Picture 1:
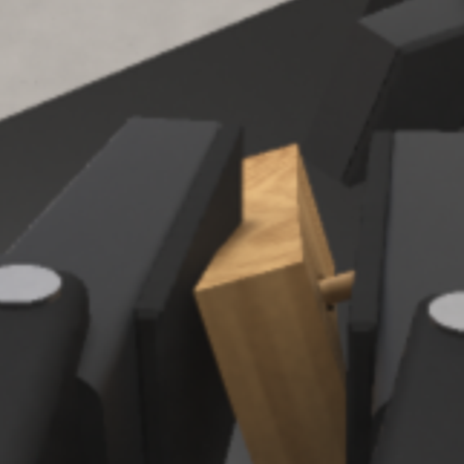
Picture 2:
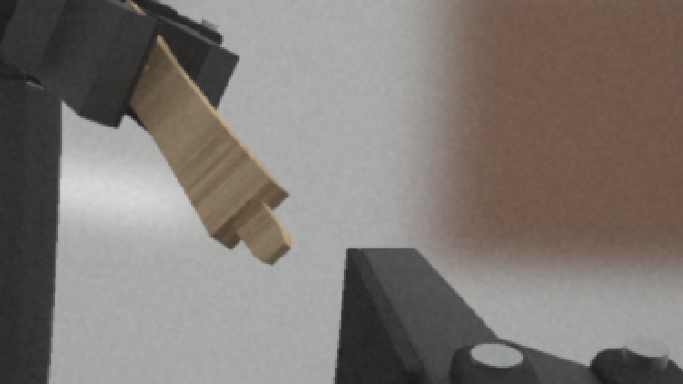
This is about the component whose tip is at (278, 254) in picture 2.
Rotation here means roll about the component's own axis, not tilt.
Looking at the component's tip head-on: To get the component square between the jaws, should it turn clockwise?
No
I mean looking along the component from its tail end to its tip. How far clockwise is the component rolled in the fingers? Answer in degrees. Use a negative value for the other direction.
-18
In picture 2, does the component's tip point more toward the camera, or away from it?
Toward
